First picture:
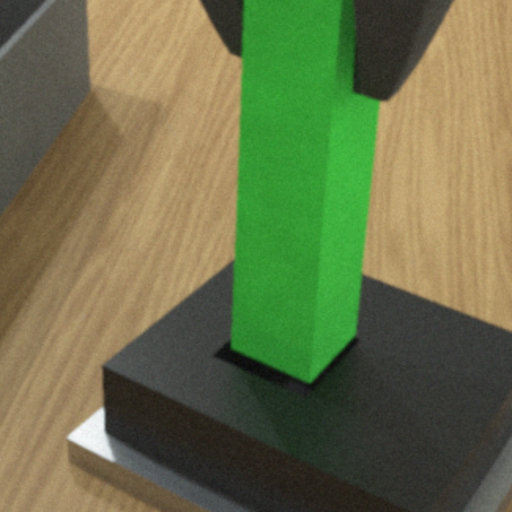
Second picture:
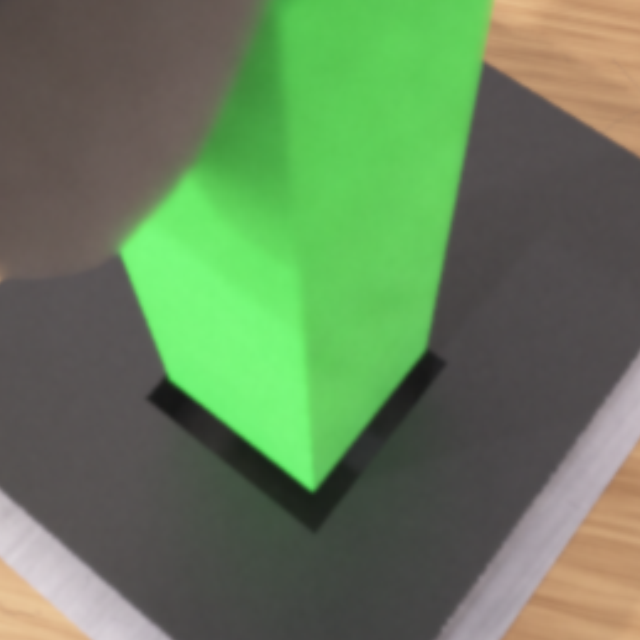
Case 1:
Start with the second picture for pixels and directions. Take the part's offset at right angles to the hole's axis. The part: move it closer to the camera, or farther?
Closer
